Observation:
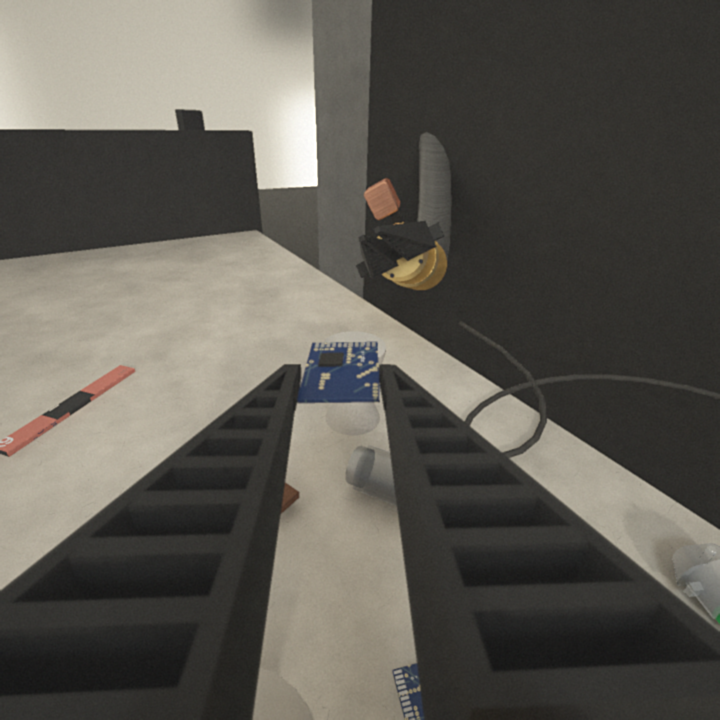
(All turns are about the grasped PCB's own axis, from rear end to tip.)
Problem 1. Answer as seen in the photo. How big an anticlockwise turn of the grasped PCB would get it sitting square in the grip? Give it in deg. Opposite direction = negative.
-3
